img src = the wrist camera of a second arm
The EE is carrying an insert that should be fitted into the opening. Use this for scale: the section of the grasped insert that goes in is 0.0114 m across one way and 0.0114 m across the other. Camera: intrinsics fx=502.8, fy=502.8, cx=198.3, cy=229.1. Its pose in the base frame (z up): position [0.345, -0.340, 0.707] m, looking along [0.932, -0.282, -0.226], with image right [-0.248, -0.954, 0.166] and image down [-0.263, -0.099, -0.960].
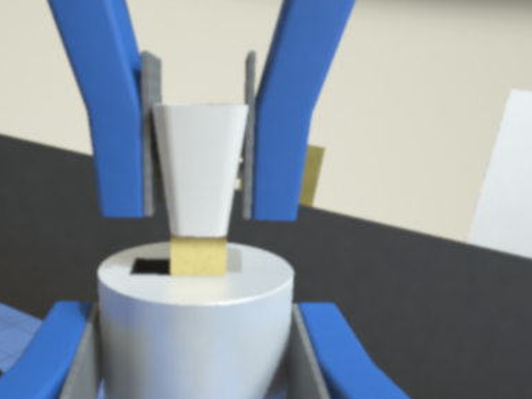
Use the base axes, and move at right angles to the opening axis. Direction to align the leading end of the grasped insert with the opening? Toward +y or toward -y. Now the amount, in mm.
+y, 8.0 mm

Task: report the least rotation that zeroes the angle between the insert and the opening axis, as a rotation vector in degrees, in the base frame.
[0, 0, 0]

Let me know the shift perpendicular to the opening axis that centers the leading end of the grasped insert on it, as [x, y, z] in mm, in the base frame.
[3.2, 8.0, -1.3]

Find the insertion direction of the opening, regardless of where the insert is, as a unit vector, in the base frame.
[-0.02, -0.16, -0.99]

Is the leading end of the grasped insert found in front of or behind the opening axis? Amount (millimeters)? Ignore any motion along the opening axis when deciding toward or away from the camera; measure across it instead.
in front, 1.4 mm
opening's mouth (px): (159,266)
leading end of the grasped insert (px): (198,267)
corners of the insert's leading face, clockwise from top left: (174,259), (222,260), (224,276), (172,275)
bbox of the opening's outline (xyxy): [129, 258, 186, 275]
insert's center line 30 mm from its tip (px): (200,127)
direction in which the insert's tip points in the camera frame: [-0.01, 0.97, 0.25]

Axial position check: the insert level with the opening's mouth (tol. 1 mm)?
yes
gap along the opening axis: 0.1 mm
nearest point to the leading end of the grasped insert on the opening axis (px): (159,265)
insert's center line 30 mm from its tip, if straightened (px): (199,127)
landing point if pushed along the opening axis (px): (198,268)
